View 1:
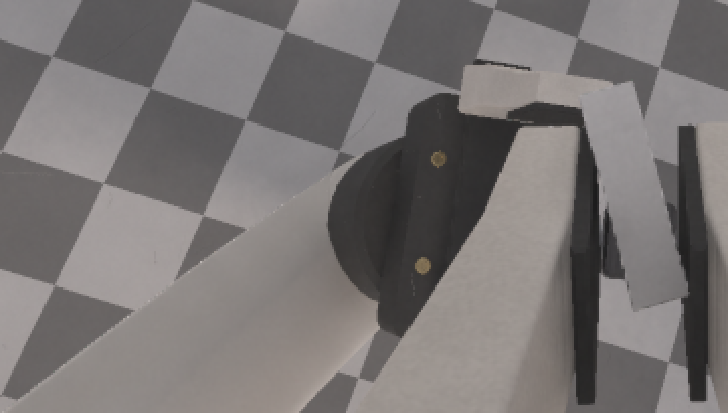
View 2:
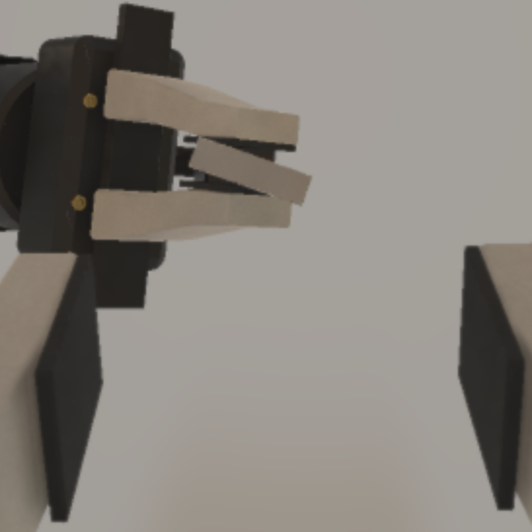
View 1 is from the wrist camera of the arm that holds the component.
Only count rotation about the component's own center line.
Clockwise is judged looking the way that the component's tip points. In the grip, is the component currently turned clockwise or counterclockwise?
Counterclockwise
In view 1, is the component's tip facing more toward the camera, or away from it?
Away
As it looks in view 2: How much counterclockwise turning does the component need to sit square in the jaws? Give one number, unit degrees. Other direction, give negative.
14
